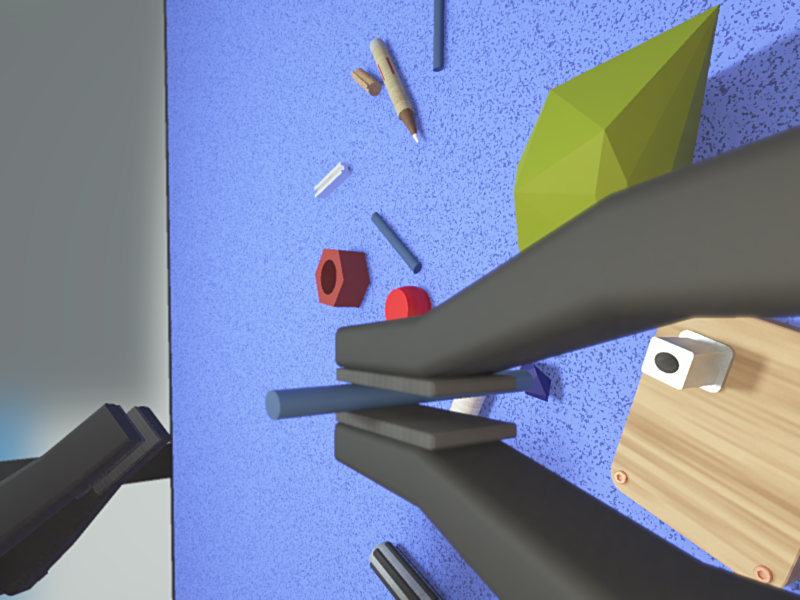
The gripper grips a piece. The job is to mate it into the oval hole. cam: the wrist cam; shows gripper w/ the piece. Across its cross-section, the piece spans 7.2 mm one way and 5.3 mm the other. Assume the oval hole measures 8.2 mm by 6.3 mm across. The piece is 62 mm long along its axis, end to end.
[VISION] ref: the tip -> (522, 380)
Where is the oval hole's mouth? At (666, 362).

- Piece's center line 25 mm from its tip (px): (438, 388)
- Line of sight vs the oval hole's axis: 31 degrees
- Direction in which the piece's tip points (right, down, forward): [0.83, 0.01, 0.56]
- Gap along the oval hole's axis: 61.9 mm
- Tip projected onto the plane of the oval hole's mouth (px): (668, 370)
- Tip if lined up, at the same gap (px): (520, 370)
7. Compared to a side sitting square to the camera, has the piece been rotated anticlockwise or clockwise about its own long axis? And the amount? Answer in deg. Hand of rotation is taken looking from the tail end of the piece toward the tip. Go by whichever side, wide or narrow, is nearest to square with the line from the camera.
9 degrees clockwise
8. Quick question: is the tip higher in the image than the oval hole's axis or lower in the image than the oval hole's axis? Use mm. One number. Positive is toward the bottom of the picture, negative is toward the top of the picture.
2.3
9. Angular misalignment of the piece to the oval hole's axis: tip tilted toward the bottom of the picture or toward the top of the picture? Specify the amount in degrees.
1 degree up
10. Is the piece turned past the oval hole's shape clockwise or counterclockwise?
counterclockwise
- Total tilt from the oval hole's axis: 1 degree
